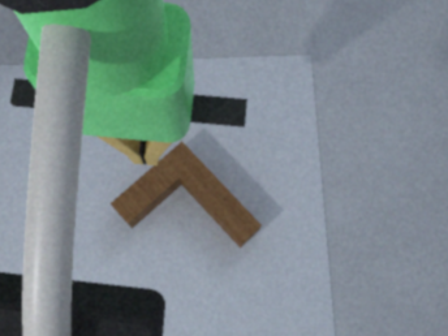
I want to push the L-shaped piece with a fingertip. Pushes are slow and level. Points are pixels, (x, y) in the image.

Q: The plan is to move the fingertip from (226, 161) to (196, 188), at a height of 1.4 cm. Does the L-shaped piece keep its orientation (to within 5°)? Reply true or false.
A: true
